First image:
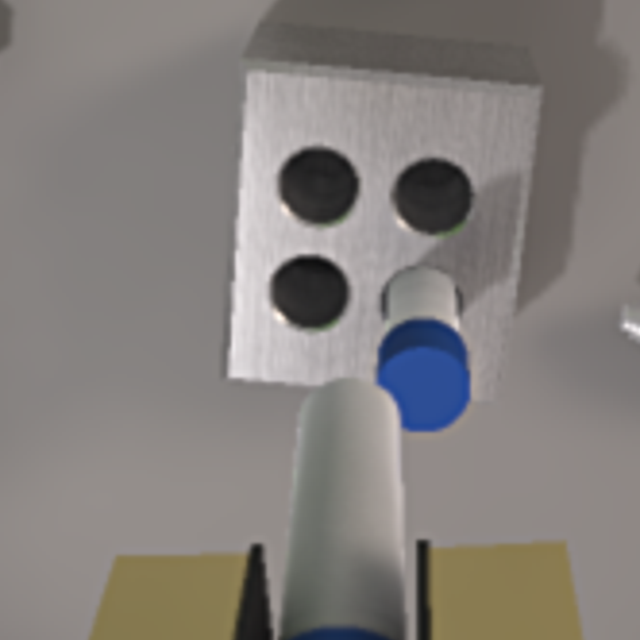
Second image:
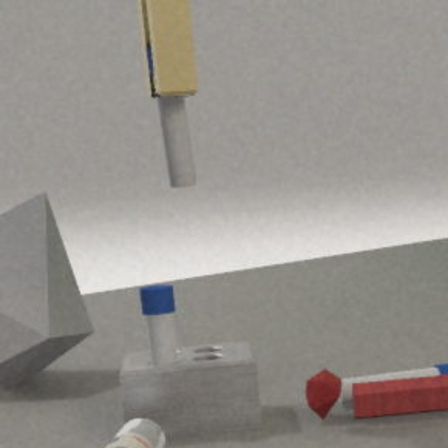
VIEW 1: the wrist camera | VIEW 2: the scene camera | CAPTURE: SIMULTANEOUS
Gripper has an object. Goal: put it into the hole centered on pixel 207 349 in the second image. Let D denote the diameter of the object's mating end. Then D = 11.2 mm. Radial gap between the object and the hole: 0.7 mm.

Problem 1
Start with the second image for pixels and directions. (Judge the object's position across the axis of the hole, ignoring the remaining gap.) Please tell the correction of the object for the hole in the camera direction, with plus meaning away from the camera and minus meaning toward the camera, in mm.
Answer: +8 mm
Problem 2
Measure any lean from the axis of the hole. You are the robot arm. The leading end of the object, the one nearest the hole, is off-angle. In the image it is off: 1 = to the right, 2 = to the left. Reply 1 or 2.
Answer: 1
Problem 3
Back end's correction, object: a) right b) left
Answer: a
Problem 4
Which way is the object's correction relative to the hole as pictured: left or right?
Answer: Right
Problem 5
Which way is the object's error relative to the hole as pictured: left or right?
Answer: Left
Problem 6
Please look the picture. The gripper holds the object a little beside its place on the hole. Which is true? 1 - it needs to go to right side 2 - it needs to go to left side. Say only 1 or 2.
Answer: 1
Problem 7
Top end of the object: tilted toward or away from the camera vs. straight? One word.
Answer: toward
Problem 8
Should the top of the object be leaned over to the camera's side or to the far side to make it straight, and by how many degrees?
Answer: To the far side, 1.5 degrees.
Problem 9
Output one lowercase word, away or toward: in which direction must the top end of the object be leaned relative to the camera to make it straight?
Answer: away
